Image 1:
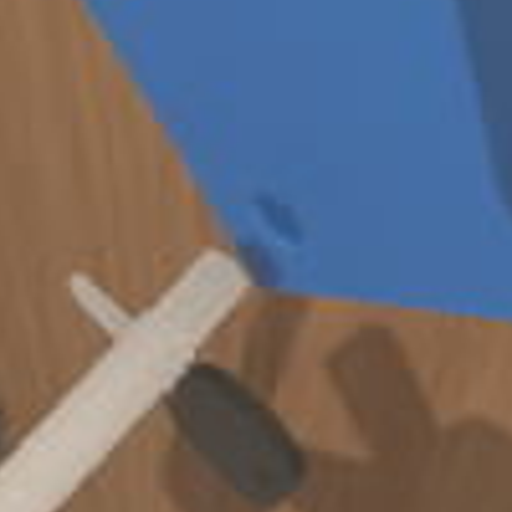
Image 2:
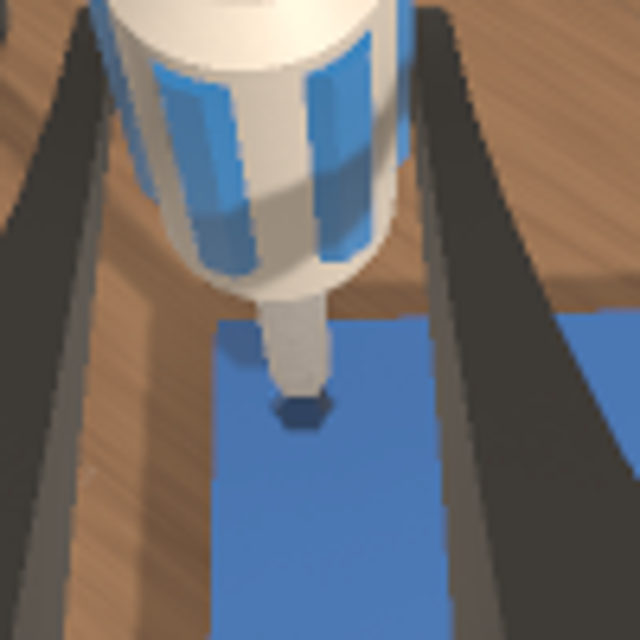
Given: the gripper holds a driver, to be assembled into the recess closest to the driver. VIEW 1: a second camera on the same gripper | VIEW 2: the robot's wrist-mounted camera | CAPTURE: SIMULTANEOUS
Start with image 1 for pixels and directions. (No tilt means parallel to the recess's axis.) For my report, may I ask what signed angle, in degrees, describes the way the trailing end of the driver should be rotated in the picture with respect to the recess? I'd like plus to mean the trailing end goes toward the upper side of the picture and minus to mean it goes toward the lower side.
+3.8°
